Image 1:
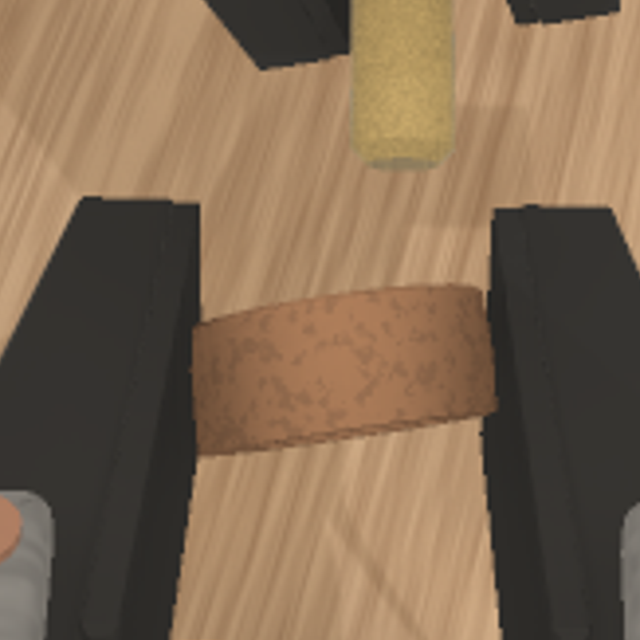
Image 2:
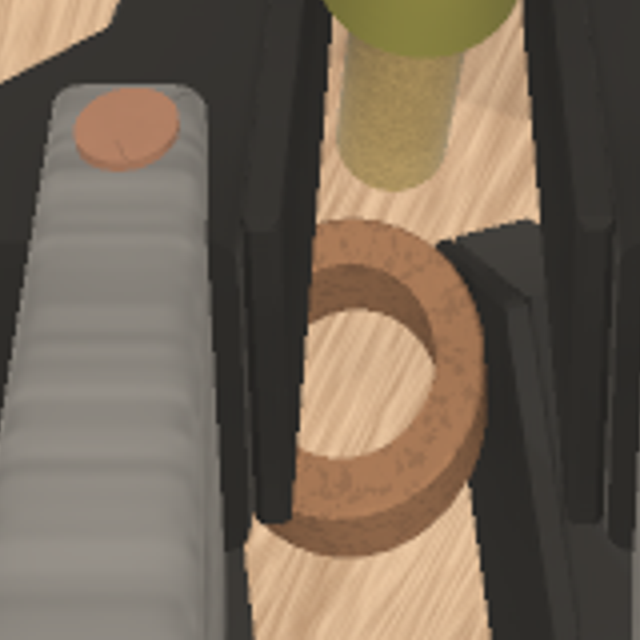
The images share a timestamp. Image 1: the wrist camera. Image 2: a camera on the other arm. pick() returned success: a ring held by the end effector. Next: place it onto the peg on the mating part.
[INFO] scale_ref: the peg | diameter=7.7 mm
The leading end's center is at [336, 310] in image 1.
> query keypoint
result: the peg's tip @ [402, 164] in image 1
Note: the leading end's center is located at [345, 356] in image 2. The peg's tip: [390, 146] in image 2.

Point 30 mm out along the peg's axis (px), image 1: [401, 628]
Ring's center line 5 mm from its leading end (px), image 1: [346, 391]
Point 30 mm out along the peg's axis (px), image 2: [359, 347]
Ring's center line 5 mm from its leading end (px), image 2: [350, 386]
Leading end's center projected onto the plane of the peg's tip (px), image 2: [356, 278]
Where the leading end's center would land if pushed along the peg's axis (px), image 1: [339, 141]

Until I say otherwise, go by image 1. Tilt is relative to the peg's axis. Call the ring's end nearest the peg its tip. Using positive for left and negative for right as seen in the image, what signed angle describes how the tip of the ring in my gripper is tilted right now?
8°

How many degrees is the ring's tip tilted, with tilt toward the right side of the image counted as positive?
-8°

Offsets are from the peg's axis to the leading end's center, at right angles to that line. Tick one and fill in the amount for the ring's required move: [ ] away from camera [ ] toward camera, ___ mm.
Away from camera, 8.2 mm

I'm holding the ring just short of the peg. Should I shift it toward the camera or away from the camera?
I should shift it away from the camera.
